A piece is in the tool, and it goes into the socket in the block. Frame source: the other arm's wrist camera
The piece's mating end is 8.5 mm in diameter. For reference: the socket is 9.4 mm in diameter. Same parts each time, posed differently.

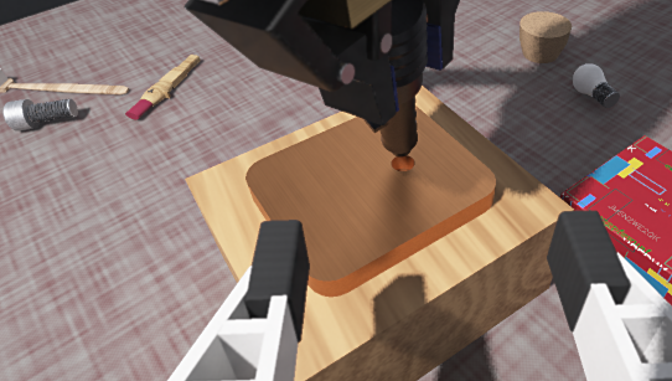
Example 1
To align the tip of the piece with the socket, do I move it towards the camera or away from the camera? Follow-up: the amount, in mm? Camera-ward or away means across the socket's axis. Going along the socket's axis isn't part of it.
1.5 mm towards
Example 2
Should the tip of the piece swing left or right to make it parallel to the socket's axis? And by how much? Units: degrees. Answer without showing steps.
2° left
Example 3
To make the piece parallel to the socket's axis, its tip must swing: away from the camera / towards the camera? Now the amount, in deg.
17° towards
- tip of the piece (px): (400, 148)
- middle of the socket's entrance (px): (402, 163)
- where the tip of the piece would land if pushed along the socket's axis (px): (401, 160)

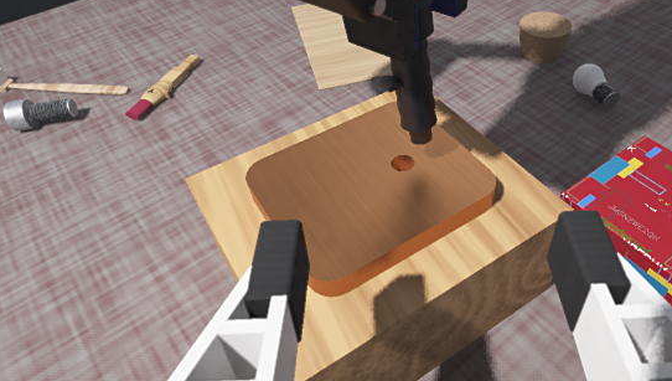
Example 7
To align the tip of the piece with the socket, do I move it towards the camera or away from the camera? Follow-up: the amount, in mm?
0.5 mm towards
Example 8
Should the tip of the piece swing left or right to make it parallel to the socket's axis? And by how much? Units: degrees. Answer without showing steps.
7° left
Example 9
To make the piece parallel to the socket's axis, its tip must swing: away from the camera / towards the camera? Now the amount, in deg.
8° away
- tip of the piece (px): (421, 138)
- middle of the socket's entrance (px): (402, 163)
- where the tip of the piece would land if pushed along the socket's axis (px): (421, 161)

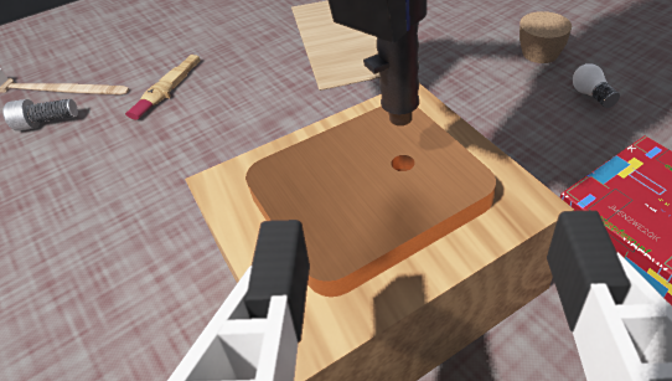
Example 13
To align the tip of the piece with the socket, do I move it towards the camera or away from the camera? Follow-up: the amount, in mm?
0.0 mm
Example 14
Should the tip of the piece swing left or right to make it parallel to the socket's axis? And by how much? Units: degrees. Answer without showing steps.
0°
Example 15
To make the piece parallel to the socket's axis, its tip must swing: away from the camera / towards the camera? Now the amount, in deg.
0°
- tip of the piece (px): (400, 118)
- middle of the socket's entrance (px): (402, 163)
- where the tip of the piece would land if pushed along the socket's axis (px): (402, 163)

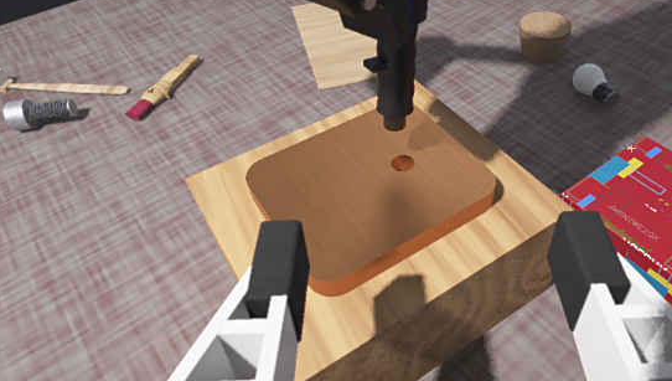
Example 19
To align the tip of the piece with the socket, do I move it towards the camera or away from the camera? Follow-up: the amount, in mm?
2.1 mm towards
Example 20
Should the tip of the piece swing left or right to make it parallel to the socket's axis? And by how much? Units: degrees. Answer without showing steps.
4° right
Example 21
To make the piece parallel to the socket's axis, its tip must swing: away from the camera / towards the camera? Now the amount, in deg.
8° away
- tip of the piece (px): (394, 125)
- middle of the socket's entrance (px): (402, 163)
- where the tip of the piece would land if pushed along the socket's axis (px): (396, 159)

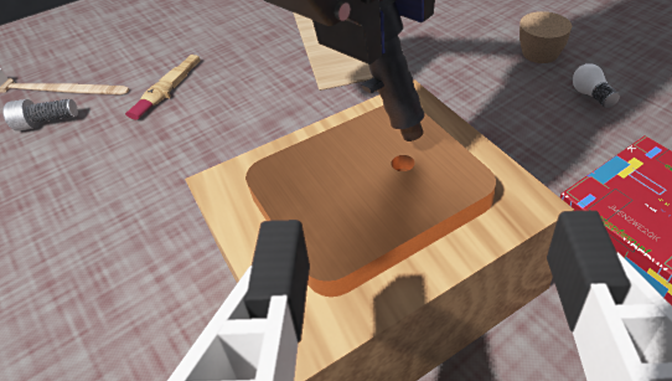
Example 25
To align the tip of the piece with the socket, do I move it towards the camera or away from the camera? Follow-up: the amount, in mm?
6.1 mm towards
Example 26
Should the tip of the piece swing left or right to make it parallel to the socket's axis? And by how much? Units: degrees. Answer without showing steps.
16° left
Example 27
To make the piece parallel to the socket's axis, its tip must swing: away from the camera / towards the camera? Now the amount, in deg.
11° away
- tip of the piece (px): (413, 135)
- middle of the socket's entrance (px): (402, 163)
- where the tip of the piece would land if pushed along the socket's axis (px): (413, 152)

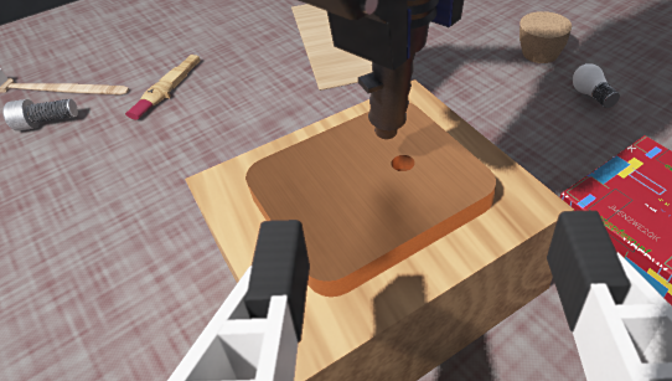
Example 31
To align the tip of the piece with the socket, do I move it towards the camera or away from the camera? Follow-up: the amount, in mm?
0.0 mm
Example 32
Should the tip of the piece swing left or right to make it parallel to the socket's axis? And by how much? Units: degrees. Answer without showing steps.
7° right
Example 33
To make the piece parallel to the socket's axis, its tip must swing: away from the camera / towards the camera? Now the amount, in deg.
5° towards
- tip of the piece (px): (385, 131)
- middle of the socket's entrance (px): (402, 163)
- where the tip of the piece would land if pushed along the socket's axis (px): (388, 164)

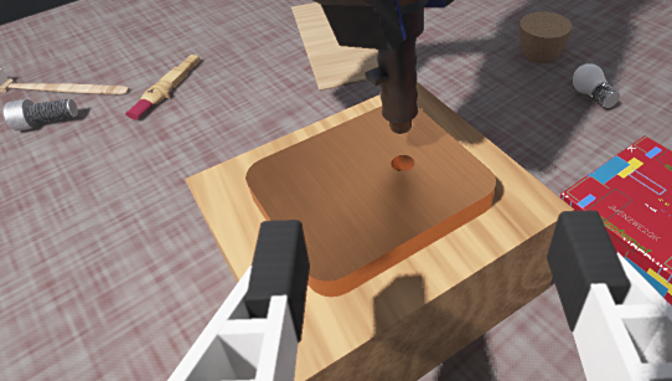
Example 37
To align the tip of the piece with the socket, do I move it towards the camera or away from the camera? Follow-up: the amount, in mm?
6.9 mm towards
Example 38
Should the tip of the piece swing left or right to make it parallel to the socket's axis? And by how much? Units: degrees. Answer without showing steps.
0°
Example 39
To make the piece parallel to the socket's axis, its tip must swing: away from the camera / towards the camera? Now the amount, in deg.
1° away
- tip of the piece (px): (400, 127)
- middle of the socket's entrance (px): (402, 163)
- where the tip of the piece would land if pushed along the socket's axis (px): (401, 151)
